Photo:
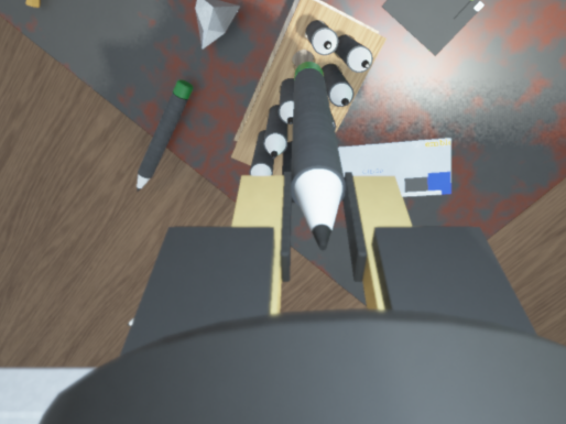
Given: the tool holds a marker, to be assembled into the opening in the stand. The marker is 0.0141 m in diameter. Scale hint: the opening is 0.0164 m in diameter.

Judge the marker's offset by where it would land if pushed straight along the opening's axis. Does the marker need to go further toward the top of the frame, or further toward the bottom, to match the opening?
Further toward the bottom
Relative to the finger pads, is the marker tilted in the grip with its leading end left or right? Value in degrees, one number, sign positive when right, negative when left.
0
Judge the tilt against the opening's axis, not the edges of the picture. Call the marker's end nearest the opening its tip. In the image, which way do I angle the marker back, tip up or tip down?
Tip down
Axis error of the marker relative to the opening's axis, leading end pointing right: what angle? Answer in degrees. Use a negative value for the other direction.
1
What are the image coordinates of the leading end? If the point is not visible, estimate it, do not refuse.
[308, 75]
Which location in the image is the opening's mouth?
[303, 62]
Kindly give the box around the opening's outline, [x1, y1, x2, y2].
[291, 49, 315, 74]
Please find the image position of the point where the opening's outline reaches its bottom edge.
[303, 74]
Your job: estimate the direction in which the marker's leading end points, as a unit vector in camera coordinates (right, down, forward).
[0.00, -0.50, 0.87]
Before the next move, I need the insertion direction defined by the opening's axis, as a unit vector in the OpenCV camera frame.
[-0.02, -0.40, 0.92]
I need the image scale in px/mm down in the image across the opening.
1.5
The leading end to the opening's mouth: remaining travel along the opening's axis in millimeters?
Can't tell exactly from nearly end-on: roughly 63 to 90 mm. A look from the side would settle it.
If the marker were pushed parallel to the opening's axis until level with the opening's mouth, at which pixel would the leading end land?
[303, 54]
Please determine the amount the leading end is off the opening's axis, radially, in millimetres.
5 mm
